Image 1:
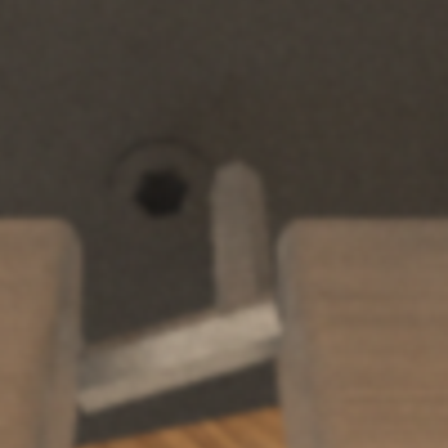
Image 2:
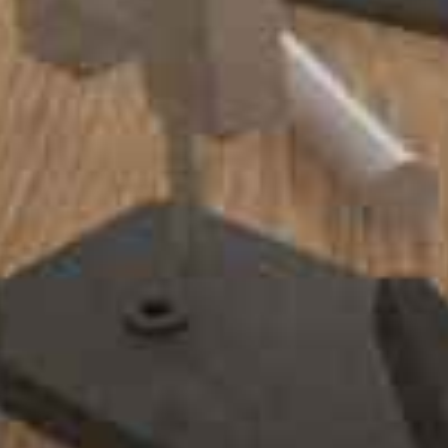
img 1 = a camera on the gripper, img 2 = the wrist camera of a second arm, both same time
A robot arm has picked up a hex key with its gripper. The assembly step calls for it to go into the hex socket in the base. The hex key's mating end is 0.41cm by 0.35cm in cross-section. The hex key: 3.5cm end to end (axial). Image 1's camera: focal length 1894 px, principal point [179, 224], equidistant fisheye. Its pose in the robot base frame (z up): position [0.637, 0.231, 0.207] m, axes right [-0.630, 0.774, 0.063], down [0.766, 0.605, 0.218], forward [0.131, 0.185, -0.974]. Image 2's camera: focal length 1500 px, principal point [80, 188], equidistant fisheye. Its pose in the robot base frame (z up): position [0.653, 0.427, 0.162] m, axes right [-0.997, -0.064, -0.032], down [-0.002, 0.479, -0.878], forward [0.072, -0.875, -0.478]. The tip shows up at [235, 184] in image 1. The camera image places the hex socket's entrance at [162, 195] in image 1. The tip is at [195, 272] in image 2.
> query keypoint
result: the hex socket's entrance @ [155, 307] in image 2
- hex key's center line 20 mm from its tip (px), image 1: [243, 264]
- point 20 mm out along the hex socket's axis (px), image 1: [176, 250]
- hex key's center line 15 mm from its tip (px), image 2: [183, 172]
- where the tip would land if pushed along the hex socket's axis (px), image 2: [194, 319]
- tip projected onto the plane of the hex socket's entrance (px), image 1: [227, 167]
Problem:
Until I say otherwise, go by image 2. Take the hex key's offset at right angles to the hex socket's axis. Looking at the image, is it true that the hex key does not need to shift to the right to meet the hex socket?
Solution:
Yes
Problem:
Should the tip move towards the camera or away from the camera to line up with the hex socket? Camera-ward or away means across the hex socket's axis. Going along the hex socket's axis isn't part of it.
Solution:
away
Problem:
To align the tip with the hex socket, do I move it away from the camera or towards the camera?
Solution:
away
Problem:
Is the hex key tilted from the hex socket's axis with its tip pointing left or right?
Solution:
right
